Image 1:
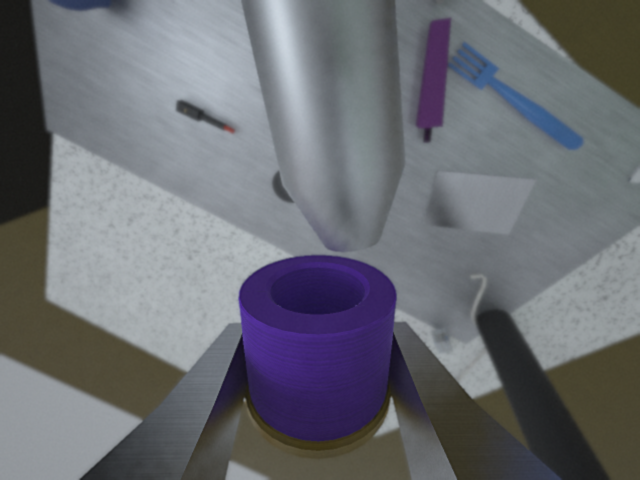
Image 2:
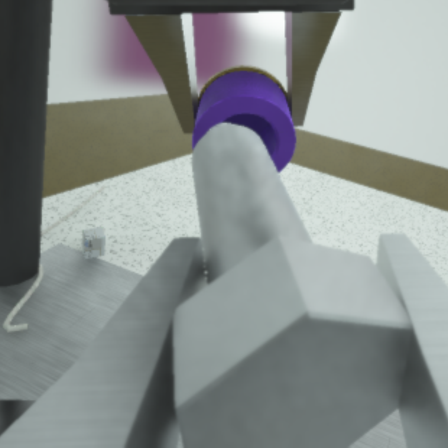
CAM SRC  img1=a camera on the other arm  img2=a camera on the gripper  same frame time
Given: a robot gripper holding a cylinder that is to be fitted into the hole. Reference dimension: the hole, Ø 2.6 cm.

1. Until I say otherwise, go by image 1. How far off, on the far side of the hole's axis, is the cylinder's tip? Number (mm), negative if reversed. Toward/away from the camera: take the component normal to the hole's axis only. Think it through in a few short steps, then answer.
Image 1: tip at [351, 240], hole at [317, 283]
Image 2: tip at [223, 138], hole at [245, 143]
Let g be the gap along the axis, d the offset away from image 1's camera, and s the offset to the right in image 1
s ≈ 8.0 mm
In image 1 it looks 8.9 mm out along the axis: 0.87 g + 0.48 d - 0.03 s = 8.9
In image 2 it looks -2.2 mm out along the axis: 0.49 g + 0.87 d - 0.03 s = -2.2
Solving: g = 17.0 mm, d = -11.9 mm
Answer: -11.9
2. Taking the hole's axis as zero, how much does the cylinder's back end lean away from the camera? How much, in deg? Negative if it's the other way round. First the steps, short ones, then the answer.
If it were straight, the cylinder would be seen about 71° from end-on
It's seen about 69° from end-on
Its back end leans 71 - 69 = 2° nearer to the camera, so its tip points further from the camera
Answer: -2
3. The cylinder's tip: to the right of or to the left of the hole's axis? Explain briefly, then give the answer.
Tip at [351, 240], hole at [317, 283]
Gap along the axis ≈ 16.8 mm
Pushed straight in, it lands at [349, 308]
Its miss has a component of 31.5 px to the right
Scale that way ≈ 3.93 px/mm
Offset = 31.5 / 3.93 = 8.0 mm
Answer: right
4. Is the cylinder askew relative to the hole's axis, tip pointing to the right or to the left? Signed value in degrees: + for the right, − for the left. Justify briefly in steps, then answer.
Tip at [351, 240]
30 mm back along its center line: [328, 79]
If it were straight, that would be at [358, 77]
The difference has a component of 30.4 px to the left
At about 5.8 px/mm, that's 30.4 / 5.8 = 5.2 mm
Its back end leans asin(5.2 / 30) = 10° that way, so its tip points to the right
Answer: 10
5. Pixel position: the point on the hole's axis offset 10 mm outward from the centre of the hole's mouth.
[317, 249]
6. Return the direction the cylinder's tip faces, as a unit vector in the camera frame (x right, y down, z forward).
[0.18, 0.93, 0.33]
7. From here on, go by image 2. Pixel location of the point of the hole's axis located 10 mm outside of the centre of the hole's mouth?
[245, 156]
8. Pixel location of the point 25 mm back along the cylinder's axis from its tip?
[235, 176]
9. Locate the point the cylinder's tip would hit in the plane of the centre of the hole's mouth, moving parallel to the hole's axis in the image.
[224, 118]
